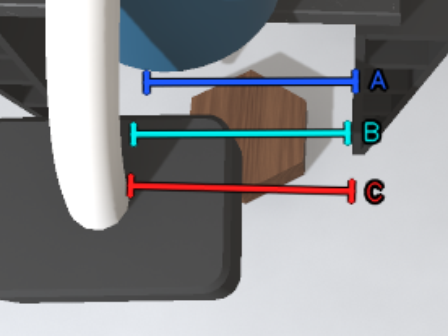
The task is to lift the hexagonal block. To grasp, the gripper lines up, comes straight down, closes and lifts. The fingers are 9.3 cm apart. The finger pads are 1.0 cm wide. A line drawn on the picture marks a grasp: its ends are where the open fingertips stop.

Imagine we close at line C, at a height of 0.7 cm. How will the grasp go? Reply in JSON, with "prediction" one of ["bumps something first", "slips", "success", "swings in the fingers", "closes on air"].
{"prediction": "slips"}
